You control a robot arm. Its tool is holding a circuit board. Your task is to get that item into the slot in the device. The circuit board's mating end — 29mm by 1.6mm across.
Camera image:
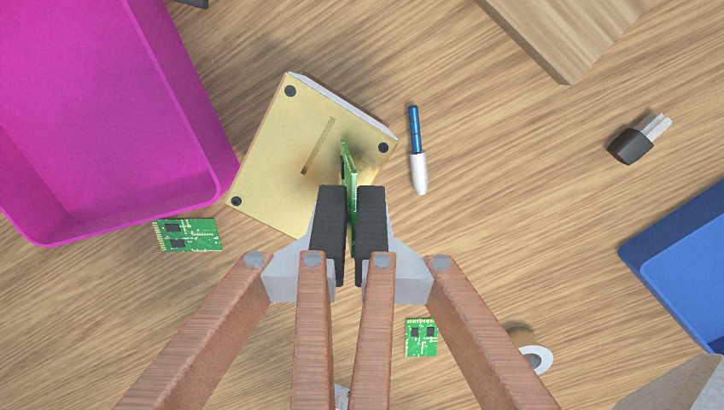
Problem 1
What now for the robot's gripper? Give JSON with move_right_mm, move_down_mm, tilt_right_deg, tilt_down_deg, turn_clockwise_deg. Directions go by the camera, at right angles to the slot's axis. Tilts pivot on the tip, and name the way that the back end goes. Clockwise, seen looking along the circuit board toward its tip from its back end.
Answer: {"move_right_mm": -11.3, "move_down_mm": -9.9, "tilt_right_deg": -5, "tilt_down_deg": -3, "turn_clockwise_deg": 30}
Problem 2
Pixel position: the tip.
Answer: (342, 171)
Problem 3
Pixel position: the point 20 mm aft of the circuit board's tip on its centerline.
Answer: (346, 186)
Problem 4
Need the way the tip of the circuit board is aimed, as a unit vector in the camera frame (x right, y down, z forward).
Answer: [-0.13, -0.39, 0.91]
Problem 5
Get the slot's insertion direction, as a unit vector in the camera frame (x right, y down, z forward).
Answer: [-0.03, -0.36, 0.93]
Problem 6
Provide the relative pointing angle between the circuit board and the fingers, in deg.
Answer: 23
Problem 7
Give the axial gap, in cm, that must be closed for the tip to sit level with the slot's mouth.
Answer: Can't tell exactly from nearly end-on: about 0.00 to 1.10 cm. A side view would help.
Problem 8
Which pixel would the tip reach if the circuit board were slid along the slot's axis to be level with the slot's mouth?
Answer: (342, 167)
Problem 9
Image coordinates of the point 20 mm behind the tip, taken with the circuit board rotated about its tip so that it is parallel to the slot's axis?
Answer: (341, 184)
